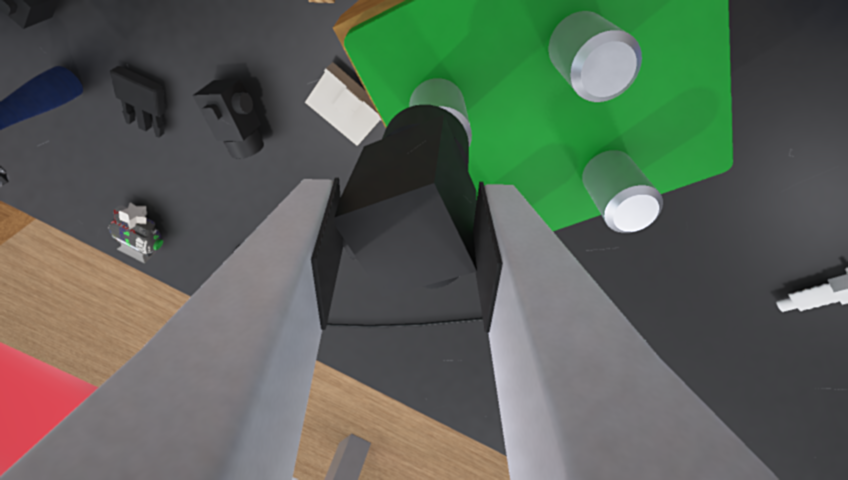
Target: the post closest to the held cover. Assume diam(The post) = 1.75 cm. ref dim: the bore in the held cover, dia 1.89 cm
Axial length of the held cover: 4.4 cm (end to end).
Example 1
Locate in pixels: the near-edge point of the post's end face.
(438, 116)
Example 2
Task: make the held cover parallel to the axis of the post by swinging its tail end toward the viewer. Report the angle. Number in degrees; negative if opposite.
-1
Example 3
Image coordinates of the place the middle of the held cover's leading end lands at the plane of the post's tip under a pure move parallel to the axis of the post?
(425, 142)
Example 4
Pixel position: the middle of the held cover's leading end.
(425, 146)
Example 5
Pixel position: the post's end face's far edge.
(441, 162)
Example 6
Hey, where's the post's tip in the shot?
(440, 140)
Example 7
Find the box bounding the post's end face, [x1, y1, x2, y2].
[415, 116, 465, 162]
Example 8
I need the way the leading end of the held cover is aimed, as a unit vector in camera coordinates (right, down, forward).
[0.09, -0.60, 0.80]
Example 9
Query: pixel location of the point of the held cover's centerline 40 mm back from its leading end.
(408, 233)
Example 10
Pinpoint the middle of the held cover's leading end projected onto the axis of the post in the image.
(440, 144)
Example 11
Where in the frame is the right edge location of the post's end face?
(465, 138)
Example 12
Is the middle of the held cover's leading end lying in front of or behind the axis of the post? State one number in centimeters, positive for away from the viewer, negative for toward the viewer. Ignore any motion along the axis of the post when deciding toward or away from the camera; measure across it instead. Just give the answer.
0.0
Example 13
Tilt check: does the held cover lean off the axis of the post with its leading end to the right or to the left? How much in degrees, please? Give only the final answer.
Right, 6°
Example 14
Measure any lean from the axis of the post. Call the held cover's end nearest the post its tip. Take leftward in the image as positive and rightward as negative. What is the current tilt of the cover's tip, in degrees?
-6°
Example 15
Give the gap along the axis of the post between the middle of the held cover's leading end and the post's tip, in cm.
0.2 cm
